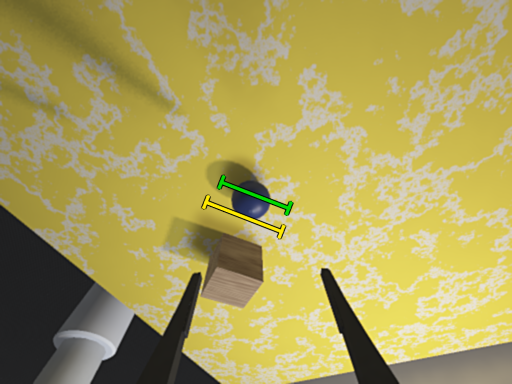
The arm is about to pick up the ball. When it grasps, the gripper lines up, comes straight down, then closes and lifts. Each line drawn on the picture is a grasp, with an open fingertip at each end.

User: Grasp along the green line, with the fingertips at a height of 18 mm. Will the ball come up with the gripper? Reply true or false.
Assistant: true
